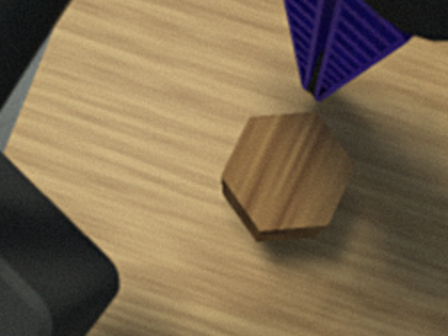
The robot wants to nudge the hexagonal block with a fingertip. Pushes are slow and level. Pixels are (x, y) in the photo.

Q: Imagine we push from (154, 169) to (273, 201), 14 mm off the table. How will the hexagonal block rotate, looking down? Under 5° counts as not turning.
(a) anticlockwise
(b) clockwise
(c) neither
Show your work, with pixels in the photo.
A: In the photo, it goes mostly right.
The center of mass is at (284, 180).
The push's line passes below the center of mass.
Pushing right, below the center of mass, turns it counterclockwise.
Answer: a
